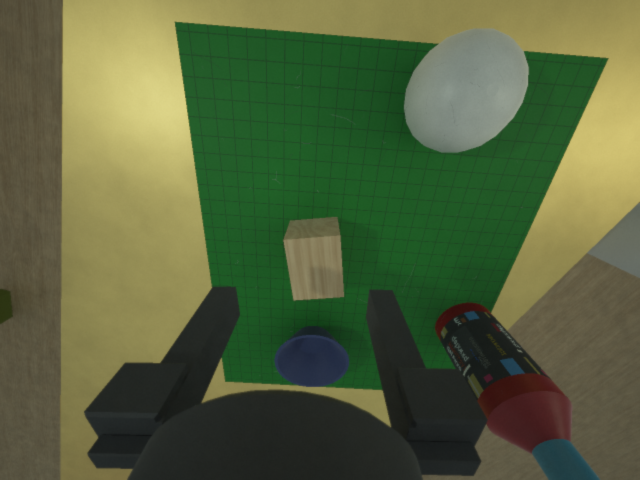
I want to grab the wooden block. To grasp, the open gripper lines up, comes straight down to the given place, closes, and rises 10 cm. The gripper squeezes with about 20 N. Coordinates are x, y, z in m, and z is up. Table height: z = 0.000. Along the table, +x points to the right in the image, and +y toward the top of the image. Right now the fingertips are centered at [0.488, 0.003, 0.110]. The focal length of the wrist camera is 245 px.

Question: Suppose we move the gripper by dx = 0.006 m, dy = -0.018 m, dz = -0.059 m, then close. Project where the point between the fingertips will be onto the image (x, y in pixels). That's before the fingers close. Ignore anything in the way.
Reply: [314, 274]

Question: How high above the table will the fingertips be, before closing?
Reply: 0.051 m

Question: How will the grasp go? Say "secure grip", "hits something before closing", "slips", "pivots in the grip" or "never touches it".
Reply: never touches it

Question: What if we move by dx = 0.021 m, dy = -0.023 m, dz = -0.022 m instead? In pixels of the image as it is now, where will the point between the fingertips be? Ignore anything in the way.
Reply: [334, 308]

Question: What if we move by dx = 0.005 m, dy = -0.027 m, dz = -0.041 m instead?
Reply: [313, 296]

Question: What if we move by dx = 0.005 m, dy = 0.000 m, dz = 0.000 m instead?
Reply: [310, 302]

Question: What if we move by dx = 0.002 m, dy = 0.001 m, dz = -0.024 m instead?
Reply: [307, 279]

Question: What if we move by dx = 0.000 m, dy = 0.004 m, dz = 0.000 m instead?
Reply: [302, 297]

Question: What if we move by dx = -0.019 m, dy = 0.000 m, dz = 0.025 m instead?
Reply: [263, 333]

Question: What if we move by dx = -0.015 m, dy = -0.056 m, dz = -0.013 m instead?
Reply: [287, 350]
